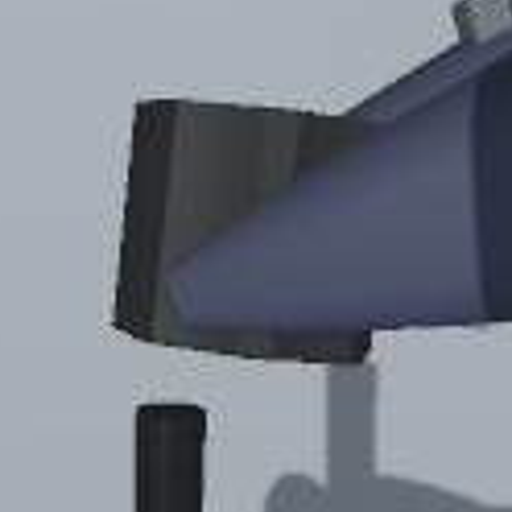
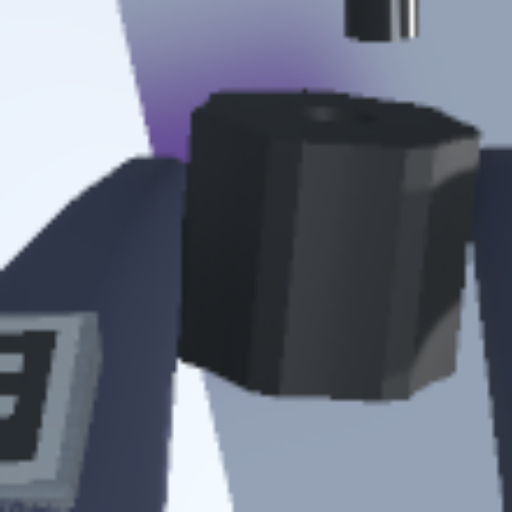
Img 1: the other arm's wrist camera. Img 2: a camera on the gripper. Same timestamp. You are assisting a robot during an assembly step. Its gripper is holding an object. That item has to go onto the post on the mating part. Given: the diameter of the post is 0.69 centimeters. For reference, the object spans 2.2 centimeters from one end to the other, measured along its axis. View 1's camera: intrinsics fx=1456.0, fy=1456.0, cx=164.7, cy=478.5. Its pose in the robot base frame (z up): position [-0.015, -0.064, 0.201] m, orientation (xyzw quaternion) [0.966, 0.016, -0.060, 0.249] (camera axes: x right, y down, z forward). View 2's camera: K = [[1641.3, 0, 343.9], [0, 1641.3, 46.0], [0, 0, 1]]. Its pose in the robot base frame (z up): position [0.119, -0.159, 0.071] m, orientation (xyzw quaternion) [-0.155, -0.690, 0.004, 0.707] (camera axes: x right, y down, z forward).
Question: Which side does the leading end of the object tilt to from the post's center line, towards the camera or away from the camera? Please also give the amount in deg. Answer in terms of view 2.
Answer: 4.4° away

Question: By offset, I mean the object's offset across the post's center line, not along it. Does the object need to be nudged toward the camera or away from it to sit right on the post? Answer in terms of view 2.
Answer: Away from it

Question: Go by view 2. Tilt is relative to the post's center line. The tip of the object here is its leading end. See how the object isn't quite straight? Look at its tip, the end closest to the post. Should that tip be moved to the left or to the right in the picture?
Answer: Left

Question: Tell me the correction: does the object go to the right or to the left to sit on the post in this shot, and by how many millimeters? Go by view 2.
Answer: To the right, 4.3 millimeters
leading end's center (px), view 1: [242, 344]
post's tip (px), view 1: [170, 410]
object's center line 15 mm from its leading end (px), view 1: [261, 190]
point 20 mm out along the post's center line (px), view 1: [176, 203]
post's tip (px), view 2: [382, 34]
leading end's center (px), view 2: [336, 114]
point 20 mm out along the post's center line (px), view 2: [385, 240]
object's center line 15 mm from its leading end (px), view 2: [320, 277]
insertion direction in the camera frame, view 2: [-0.02, -0.98, -0.21]
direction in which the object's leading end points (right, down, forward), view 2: [0.10, -0.99, -0.13]
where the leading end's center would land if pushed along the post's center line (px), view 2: [334, 50]
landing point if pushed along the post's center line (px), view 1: [239, 402]
